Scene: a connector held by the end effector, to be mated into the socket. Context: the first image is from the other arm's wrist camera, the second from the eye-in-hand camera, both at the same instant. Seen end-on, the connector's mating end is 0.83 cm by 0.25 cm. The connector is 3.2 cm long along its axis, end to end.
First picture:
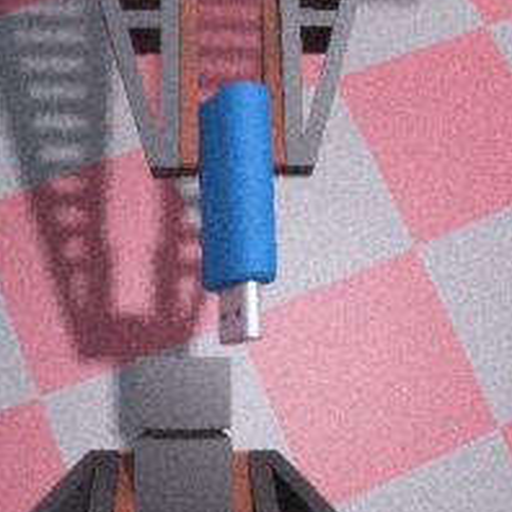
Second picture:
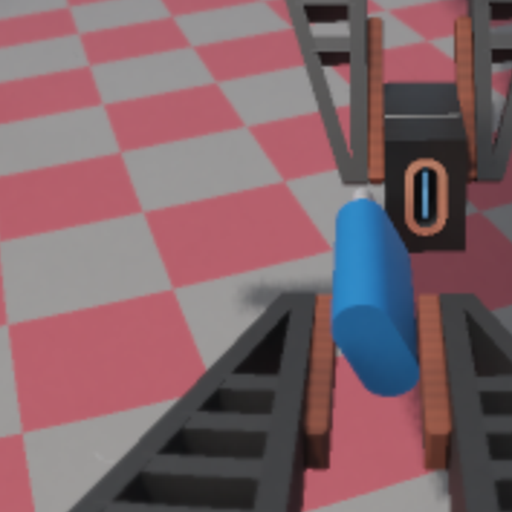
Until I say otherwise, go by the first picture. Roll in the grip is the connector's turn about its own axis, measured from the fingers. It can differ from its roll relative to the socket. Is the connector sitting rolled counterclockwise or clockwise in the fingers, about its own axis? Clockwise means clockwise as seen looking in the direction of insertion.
Counterclockwise
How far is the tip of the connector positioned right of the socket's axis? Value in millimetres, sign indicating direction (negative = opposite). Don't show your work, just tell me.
7
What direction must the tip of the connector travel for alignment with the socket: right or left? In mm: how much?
Left, 7 mm
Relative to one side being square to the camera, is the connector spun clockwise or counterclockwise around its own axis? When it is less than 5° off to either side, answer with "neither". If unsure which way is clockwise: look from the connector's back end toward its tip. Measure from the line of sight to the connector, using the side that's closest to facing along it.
Counterclockwise
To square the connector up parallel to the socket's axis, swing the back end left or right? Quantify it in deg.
Right, 1°
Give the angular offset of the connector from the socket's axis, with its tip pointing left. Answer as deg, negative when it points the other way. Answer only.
-1
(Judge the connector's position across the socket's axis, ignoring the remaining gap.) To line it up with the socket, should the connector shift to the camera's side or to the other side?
the camera's side
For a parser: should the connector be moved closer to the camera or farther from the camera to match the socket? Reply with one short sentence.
It should be moved closer to the camera.
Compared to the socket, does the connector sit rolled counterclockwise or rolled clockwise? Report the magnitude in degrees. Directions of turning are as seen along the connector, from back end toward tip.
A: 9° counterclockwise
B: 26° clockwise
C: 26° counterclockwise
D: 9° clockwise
C
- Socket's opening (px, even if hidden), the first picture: (183, 363)
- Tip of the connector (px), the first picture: (240, 342)
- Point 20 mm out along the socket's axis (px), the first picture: (183, 202)
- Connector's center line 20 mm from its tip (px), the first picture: (235, 184)
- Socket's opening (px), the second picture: (425, 197)
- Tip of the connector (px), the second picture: (373, 214)
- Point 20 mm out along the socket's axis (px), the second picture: (432, 273)
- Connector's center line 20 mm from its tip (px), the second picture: (374, 293)
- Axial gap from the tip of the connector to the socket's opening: 3 mm
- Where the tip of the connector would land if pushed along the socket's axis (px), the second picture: (373, 205)
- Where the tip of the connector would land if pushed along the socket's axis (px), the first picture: (240, 363)
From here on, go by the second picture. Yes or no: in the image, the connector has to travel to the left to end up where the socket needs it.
No
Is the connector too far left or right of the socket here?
left
